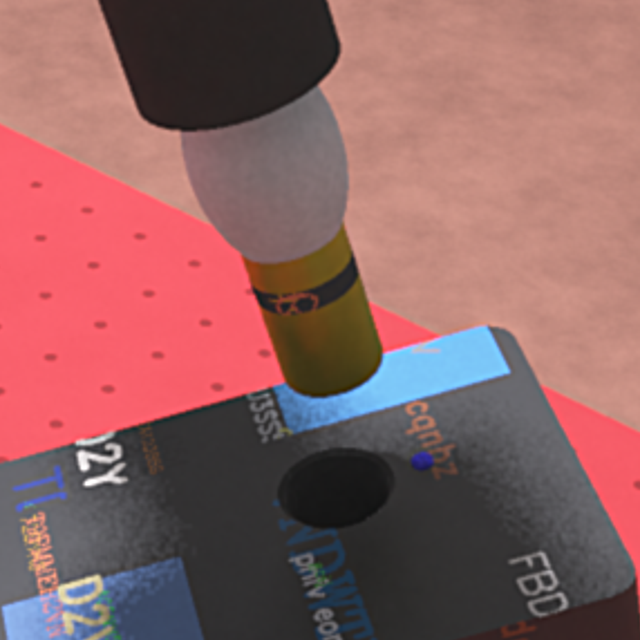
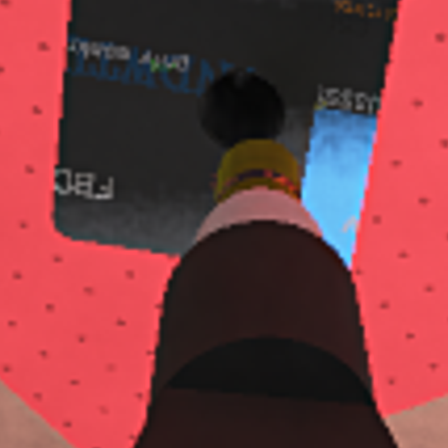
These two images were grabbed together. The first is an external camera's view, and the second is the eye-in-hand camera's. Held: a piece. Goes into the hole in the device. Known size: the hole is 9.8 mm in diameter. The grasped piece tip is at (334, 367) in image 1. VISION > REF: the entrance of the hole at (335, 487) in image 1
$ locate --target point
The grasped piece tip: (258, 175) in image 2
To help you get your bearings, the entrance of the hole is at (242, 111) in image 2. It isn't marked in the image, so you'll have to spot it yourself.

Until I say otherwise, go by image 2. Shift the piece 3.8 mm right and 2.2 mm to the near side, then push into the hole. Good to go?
Not yet. That move goes the wrong way. Tilt the piece's back end 5° left and 5° to the far side, pivoting on its leading end. Move the piece 3.8 mm left and 2.2 mm to the near side. Then guide it straight in.
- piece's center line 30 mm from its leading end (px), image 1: (240, 82)
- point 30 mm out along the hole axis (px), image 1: (276, 227)
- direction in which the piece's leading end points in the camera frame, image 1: [0.33, 0.81, 0.49]
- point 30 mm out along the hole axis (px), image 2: (205, 232)
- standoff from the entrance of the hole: 10.8 mm
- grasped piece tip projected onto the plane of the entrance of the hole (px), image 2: (268, 136)
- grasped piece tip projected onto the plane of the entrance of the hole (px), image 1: (353, 455)
